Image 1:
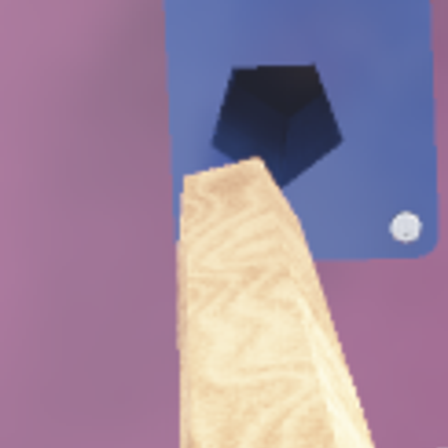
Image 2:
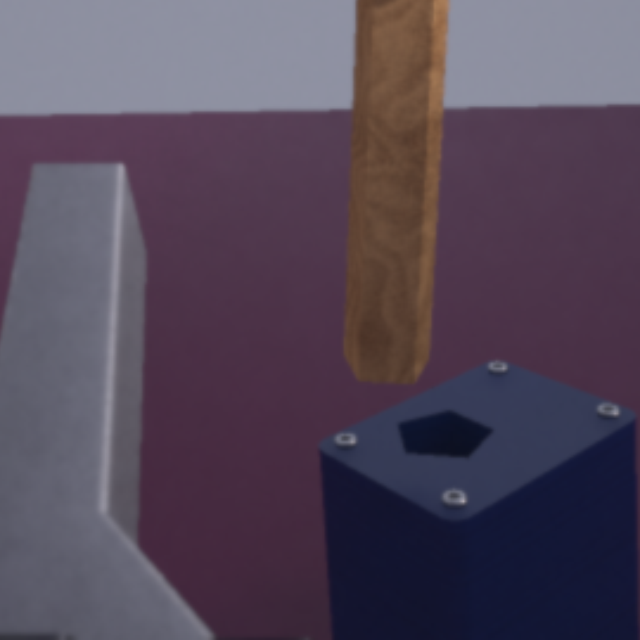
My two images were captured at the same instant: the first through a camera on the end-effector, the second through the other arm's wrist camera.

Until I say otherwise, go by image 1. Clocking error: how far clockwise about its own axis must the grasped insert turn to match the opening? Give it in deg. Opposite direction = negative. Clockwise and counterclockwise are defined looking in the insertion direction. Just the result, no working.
11
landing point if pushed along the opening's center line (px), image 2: [390, 441]
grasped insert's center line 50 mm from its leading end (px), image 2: [396, 147]
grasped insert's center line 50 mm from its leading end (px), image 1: [253, 340]
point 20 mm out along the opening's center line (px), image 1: [270, 152]
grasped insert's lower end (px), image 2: [386, 363]

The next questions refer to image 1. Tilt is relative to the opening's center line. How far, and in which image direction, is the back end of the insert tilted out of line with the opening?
7° to the right
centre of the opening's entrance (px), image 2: [442, 434]

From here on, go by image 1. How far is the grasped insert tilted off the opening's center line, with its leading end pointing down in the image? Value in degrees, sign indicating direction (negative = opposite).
1

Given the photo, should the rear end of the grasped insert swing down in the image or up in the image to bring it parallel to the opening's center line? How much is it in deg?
down, 1 deg
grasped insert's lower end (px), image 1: [233, 217]
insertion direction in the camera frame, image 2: [0.06, 0.98, 0.16]
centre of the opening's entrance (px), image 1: [276, 122]
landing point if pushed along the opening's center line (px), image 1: [242, 184]
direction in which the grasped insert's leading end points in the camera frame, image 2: [-0.03, 0.97, 0.24]
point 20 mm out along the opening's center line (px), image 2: [438, 350]

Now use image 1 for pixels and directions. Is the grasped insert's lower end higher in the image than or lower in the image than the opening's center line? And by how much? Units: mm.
lower, 10.6 mm

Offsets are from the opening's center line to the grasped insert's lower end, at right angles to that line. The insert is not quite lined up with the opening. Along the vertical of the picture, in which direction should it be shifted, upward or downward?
Upward
